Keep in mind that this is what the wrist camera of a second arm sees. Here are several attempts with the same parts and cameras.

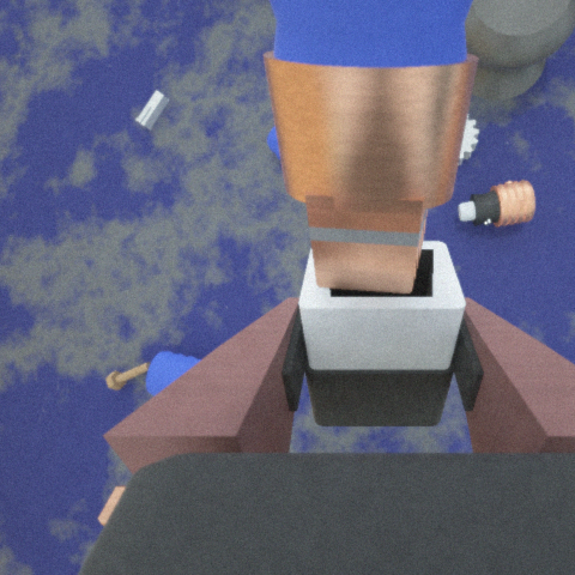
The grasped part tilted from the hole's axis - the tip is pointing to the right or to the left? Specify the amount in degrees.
0°
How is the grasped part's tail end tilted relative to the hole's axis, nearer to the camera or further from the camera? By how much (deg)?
3° nearer
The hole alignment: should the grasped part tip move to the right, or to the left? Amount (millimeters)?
3.6 mm right
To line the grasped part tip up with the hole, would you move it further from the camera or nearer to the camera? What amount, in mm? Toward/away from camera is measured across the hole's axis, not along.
0.1 mm nearer
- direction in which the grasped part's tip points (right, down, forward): [0.00, 0.74, 0.68]

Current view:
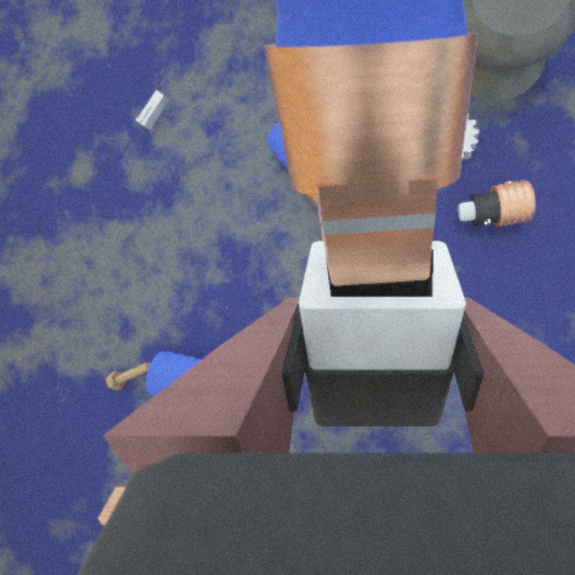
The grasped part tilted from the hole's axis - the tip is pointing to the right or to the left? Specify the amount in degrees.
3° right
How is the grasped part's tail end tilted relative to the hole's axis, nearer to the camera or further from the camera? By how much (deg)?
0°
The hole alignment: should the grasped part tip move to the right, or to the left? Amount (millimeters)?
0.8 mm right
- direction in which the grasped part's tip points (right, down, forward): [0.05, 0.77, 0.63]

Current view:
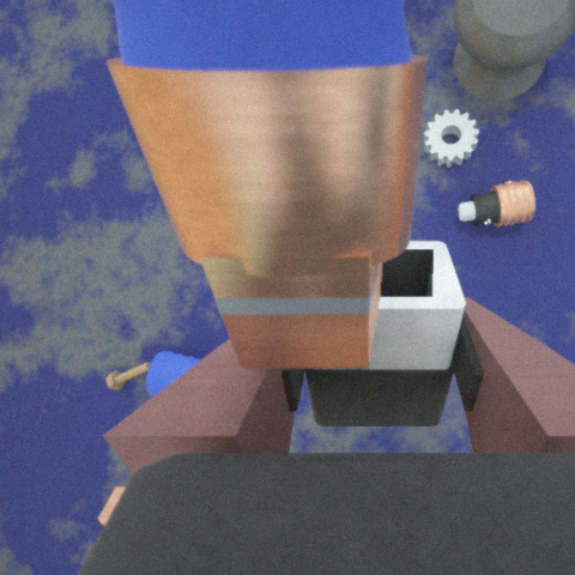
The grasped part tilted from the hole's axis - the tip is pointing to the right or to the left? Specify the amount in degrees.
0°
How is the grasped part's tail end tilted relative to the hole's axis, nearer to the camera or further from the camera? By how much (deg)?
0°
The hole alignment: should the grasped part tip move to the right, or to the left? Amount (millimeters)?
17.0 mm right
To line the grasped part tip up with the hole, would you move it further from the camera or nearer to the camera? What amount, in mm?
24.4 mm further
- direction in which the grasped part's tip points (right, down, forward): [0.00, 0.77, 0.64]

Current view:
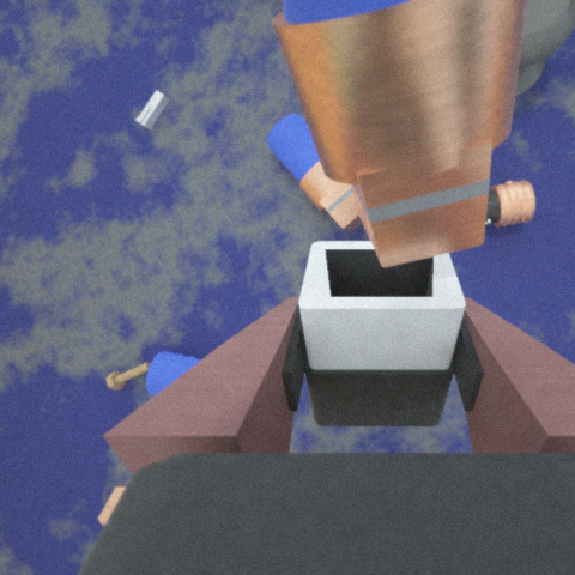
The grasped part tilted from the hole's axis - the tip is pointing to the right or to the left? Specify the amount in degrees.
10° right
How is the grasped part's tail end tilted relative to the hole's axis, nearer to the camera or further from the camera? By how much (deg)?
13° nearer
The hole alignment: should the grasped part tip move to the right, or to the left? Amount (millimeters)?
10.3 mm left
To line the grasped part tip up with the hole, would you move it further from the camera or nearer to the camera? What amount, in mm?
1.7 mm nearer
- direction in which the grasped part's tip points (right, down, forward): [0.21, 0.61, 0.77]

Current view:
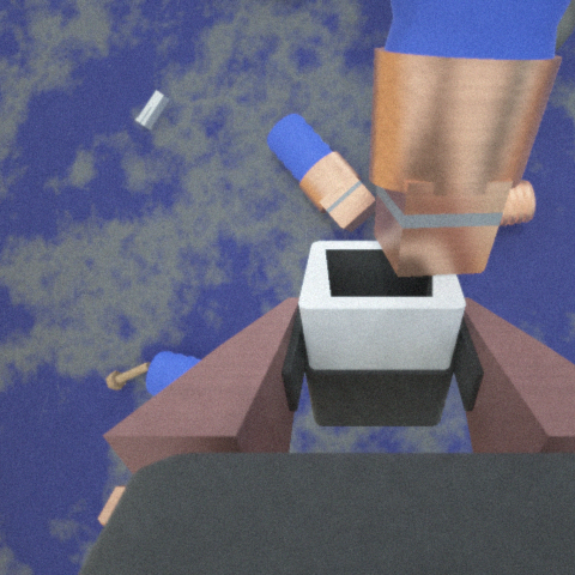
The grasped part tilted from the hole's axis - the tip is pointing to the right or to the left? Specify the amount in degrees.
2° left
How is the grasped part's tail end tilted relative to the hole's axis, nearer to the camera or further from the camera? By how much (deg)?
0°
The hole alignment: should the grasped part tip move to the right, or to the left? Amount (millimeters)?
13.5 mm left
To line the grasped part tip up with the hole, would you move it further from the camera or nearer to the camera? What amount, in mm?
8.6 mm nearer
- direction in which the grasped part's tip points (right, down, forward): [-0.04, 0.77, 0.63]

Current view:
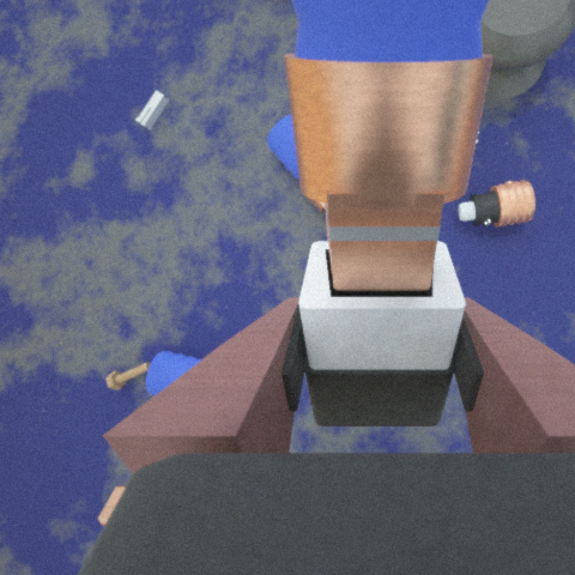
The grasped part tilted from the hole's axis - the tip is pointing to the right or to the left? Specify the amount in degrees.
0°
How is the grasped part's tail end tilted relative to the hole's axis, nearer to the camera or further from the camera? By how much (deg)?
0°
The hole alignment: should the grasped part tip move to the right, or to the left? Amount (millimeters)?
0.0 mm
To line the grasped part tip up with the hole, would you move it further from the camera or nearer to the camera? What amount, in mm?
0.0 mm
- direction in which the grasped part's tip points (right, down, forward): [0.00, 0.77, 0.64]
